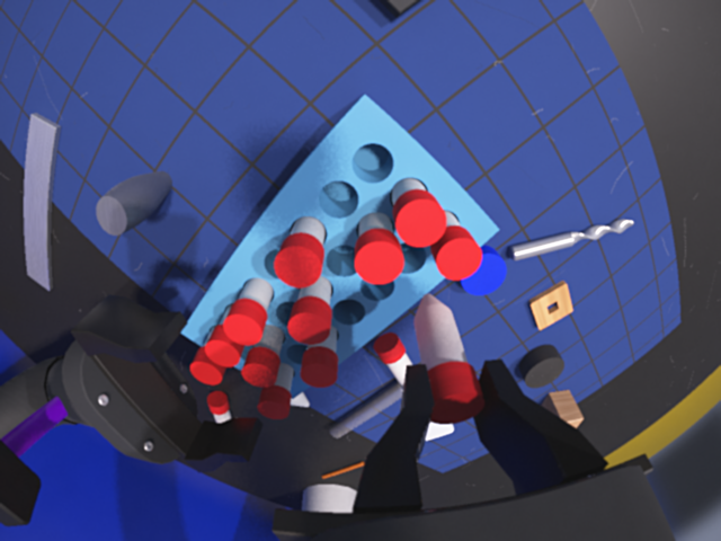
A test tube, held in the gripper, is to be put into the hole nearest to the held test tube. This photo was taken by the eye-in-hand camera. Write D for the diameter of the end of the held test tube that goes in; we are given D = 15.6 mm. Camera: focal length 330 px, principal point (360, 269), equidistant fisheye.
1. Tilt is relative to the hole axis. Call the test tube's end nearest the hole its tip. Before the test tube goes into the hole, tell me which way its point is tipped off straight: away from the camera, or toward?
Toward
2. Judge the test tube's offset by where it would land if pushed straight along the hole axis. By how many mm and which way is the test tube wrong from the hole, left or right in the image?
3.2 mm right
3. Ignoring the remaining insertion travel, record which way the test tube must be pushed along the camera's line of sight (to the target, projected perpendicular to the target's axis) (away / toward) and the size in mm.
Toward, 4.9 mm
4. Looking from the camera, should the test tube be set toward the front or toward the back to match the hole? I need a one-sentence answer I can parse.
It should be set toward the front.
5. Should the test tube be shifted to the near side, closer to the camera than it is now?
Yes
